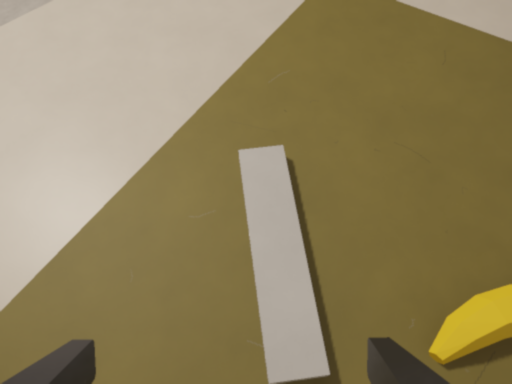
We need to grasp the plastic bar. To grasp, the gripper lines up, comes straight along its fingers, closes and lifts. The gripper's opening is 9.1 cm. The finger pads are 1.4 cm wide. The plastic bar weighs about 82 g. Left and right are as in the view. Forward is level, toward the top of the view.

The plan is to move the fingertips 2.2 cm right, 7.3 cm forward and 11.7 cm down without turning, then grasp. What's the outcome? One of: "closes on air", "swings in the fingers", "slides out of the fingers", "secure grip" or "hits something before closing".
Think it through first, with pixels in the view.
Open fingertips: (212, 265) and (343, 263)
Their height above the table: 1.2 cm
Way in: clear.
The fingers overlap it by 0.8 cm from their tips.
Width at the pads: 3.7 cm
Once gripped, the pads press on it about 10° from head-on.
Weight: about 82 g
Center of mass: (276, 248)
The pads can hold that.
Answer: secure grip

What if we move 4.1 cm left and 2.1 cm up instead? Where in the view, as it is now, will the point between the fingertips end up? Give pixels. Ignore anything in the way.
(82, 347)

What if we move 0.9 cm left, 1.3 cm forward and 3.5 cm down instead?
(216, 332)
